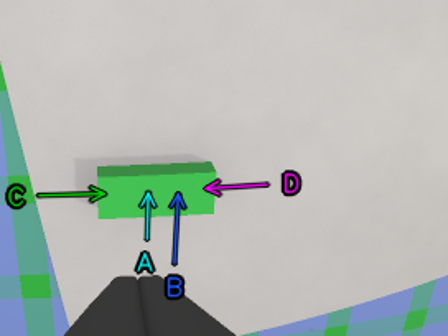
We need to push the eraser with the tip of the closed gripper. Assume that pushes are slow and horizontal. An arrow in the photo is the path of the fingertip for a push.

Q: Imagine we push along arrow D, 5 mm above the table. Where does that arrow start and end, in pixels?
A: From (267, 184) to (205, 188)

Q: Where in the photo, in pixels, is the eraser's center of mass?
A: (155, 190)

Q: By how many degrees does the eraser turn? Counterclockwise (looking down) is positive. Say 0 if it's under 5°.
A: 0
